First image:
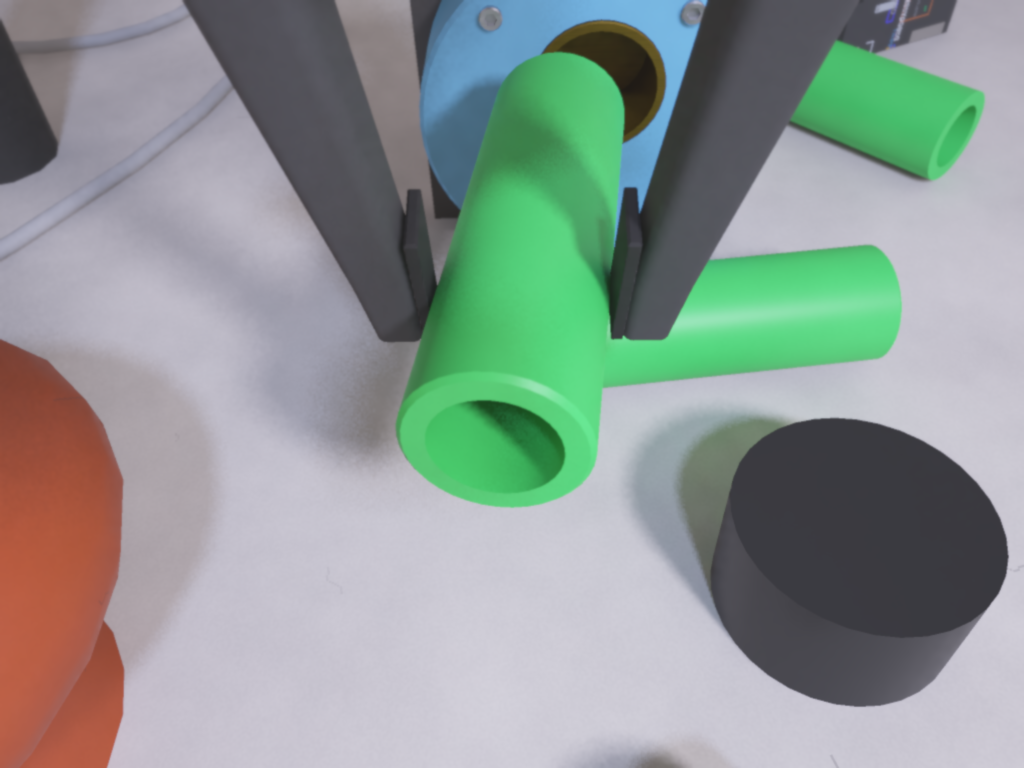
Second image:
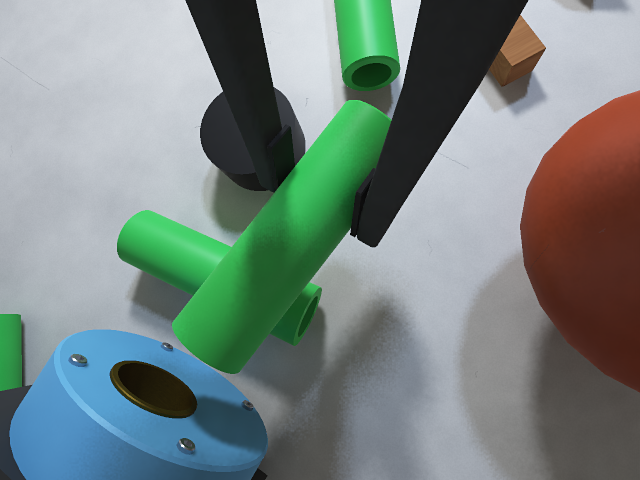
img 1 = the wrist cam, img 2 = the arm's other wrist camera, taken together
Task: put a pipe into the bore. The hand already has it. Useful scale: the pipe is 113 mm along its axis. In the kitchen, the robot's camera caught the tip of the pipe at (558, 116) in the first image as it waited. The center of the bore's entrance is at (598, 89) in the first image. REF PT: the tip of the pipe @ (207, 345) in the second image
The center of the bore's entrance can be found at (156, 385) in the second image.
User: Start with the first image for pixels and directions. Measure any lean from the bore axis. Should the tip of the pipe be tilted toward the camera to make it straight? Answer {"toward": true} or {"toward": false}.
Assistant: {"toward": true}
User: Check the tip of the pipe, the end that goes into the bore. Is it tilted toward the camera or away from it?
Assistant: Away from it
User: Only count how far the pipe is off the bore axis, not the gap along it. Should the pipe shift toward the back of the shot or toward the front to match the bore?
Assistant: Toward the back
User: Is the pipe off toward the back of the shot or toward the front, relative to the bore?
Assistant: Toward the front
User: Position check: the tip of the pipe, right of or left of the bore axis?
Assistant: left
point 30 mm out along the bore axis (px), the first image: (606, 143)
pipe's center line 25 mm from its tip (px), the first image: (548, 167)
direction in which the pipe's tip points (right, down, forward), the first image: [0.13, -0.70, 0.70]
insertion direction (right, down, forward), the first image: [0.00, -0.72, 0.70]
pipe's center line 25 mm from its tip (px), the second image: (246, 296)
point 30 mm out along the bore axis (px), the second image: (194, 323)
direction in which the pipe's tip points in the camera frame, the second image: [-0.61, 0.79, -0.04]
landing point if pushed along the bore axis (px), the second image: (170, 406)
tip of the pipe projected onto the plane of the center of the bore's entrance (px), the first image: (555, 67)
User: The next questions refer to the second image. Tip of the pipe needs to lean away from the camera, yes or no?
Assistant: No
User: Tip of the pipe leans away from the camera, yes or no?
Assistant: Yes
